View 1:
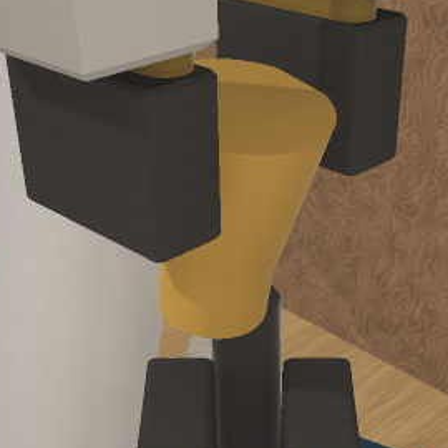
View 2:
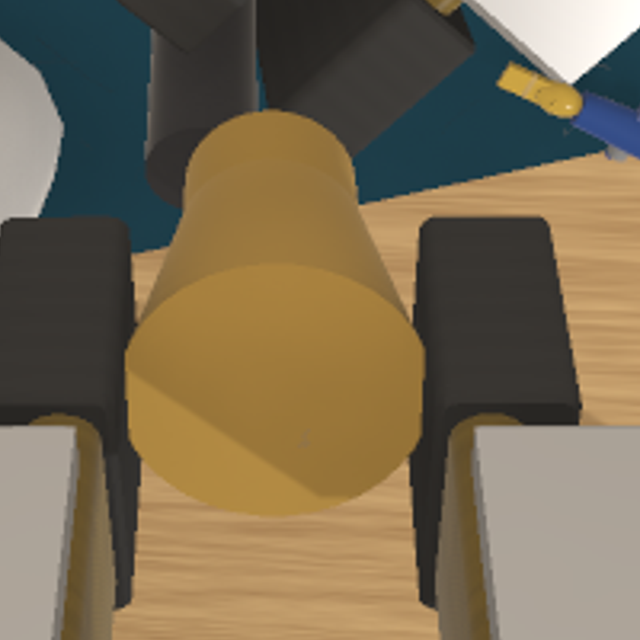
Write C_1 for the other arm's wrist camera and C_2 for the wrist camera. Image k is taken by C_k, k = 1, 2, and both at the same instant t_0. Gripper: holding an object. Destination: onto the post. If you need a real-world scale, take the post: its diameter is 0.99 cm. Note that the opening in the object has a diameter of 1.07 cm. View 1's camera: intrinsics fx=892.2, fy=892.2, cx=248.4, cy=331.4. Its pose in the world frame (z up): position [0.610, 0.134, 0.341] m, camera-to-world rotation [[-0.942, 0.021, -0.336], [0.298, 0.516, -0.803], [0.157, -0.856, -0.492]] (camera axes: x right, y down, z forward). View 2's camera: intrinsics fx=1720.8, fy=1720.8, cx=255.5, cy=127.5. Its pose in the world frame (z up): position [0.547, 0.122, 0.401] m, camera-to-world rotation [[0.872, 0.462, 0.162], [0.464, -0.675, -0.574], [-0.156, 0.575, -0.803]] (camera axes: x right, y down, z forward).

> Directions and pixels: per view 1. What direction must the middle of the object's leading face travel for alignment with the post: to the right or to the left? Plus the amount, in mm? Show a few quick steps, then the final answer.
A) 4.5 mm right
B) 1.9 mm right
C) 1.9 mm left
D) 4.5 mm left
Leading end at (212,303), post at (244,297)
Gap along the axis ≈ 1.6 mm
Pushed straight on, it lands at (212,313)
Its miss has a component of 32.7 px to the left
Scale that way ≈ 7.29 px/mm
Offset = 32.7 / 7.29 = 4.5 mm
Answer: A
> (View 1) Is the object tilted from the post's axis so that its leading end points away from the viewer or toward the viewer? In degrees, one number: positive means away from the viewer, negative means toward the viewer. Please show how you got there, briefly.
If it were straight, the object would be seen about 59° from end-on
It's seen about 50° from end-on
Its rear end leans 59 - 50 = 9° toward the viewer, so its leading end points away from the viewer
Answer: +9
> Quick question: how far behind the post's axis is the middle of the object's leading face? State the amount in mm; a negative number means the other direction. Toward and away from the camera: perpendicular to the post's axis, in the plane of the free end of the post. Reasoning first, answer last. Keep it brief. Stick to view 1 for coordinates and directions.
View 1: leading end at (212,303), post at (244,297)
View 2: leading end at (270,184), post at (201,170)
Let g be the gap along the axis, d the offset away from view 1's camera, and s the offset to the right in view 1
s ≈ -4.5 mm
In view 1 it looks -0.7 mm out along the axis: 0.86 g + 0.51 d + 0.01 s = -0.7
In view 2 it looks 5.9 mm across the axis (right is positive): -0.65 d - 0.76 s = 5.9
Solving: g = 1.5 mm, d = -3.8 mm
Answer: -3.8
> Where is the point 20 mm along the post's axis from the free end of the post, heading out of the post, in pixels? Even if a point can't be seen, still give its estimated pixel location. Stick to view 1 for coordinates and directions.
(240,162)
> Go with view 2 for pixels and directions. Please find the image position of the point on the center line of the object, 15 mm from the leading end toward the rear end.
(272,281)
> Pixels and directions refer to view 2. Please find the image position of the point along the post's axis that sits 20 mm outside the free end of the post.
(198,342)
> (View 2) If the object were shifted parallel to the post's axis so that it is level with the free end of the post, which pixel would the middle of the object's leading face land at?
(269,171)
